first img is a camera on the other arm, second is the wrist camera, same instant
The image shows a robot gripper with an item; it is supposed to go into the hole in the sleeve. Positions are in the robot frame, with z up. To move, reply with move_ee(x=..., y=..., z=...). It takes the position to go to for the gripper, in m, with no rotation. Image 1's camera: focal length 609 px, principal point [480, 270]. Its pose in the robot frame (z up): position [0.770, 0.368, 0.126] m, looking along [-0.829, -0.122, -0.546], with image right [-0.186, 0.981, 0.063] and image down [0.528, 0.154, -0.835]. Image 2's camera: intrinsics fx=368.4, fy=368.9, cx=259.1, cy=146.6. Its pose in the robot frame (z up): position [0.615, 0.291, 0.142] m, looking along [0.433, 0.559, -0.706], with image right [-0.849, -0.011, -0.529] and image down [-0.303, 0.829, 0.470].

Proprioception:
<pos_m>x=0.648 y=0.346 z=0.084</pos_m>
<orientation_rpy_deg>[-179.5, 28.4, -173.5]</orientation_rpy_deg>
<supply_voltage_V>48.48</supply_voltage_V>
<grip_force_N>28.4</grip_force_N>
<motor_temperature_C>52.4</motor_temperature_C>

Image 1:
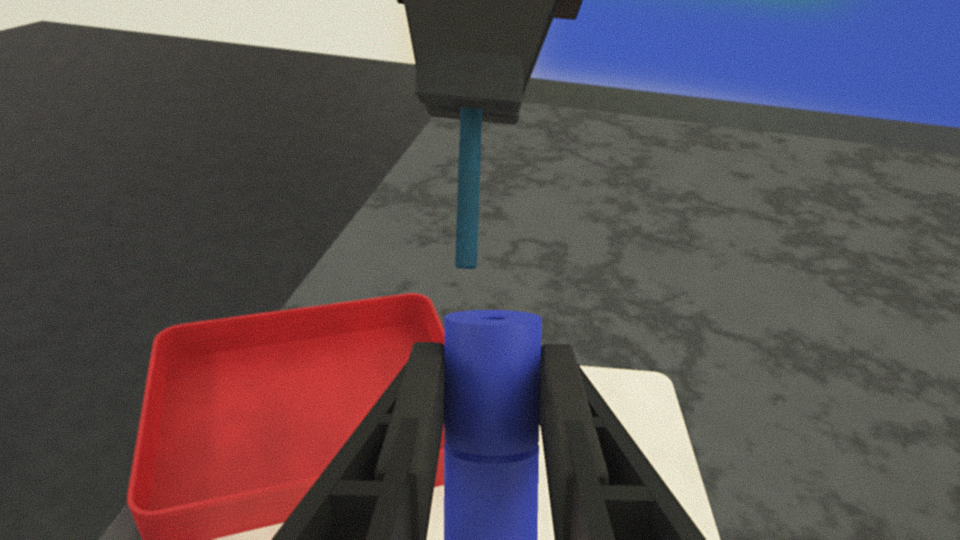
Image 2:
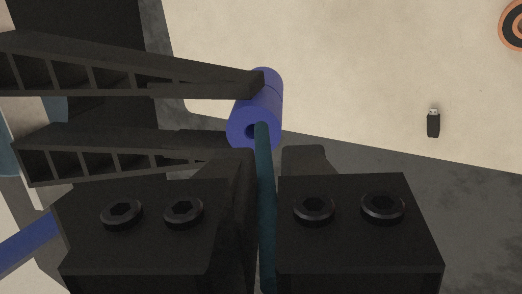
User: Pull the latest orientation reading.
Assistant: [-179.5, 28.4, -173.5]
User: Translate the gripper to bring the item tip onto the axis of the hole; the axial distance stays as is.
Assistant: move_ee(x=0.650, y=0.352, z=0.086)
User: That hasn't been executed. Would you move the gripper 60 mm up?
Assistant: move_ee(x=0.648, y=0.346, z=0.144)
